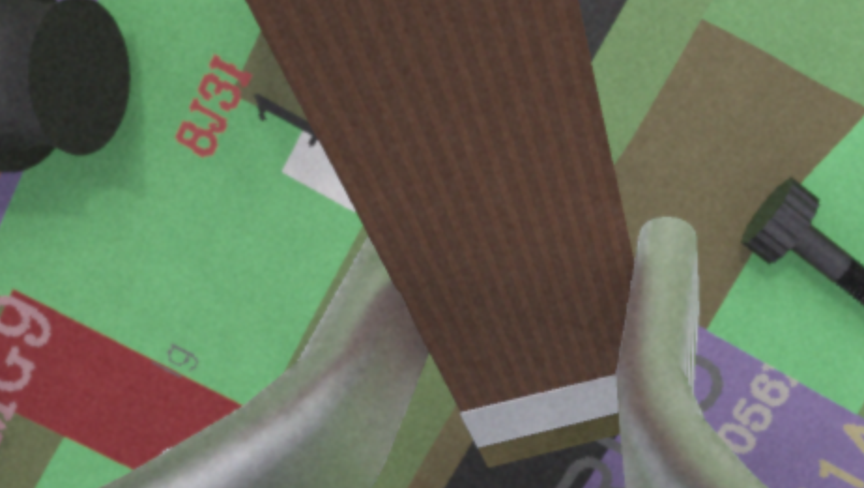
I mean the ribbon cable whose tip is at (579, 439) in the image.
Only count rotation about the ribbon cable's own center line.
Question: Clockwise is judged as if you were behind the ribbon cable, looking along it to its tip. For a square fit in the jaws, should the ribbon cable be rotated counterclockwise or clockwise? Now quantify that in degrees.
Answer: 15 degrees clockwise
